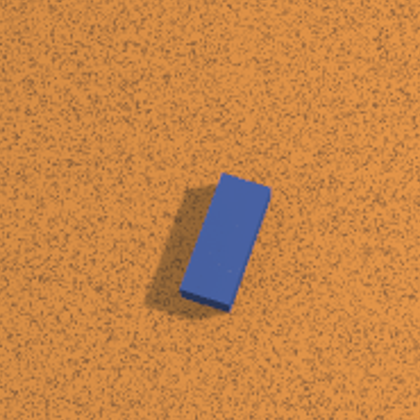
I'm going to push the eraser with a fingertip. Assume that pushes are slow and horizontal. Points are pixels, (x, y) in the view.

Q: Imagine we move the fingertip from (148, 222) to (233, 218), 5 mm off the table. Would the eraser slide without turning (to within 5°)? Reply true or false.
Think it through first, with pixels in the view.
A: In the view, it goes mostly right.
The center of mass is at (226, 242).
The push's line passes above the center of mass.
Pushing right, above the center of mass, turns it clockwise.
Answer: false
